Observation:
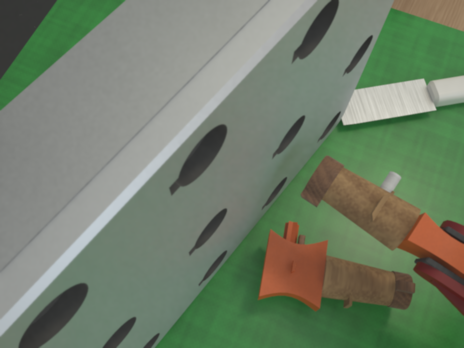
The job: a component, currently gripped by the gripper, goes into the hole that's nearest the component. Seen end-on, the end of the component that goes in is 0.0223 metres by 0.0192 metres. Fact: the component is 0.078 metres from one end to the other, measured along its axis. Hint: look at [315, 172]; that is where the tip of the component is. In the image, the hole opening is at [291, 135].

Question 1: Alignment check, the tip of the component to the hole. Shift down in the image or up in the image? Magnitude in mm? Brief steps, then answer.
Tip at [315, 172], hole at [291, 135]
Gap along the axis ≈ 16.3 mm
Pushed straight in, it lands at [286, 151]
Its miss has a component of 16.4 px down in the image
Scale that way ≈ 2.27 px/mm
Offset = 16.4 / 2.27 = 7.2 mm
Answer: Up, 7.2 mm

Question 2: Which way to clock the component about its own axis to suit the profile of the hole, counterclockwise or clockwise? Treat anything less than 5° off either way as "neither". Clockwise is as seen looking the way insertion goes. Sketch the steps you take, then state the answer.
Across its tip, its midline runs from [302, 191] to [328, 153]
Matched to the hole, that would run from [302, 190] to [327, 155]
So it's rolled about 13° counterclockwise
Answer: Clockwise

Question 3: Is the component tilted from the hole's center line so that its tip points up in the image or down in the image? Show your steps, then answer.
Tip at [315, 172]
50 mm back along its center line: [414, 235]
If it were straight, that would be at [411, 240]
The difference has a component of 6.1 px up in the image
At about 2.35 px/mm, that's 6.1 / 2.35 = 2.6 mm
Its rear end leans asin(2.6 / 50) = 3° that way, so its tip points down in the image
Answer: Down

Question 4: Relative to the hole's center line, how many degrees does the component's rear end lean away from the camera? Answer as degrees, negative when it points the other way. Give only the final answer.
2

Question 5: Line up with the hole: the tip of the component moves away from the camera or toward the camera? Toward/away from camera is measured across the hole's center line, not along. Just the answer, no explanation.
Toward

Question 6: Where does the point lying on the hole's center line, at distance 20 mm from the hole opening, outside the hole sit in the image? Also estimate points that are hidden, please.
[329, 161]

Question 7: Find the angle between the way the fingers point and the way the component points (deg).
0°

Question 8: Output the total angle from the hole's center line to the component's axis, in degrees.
4°
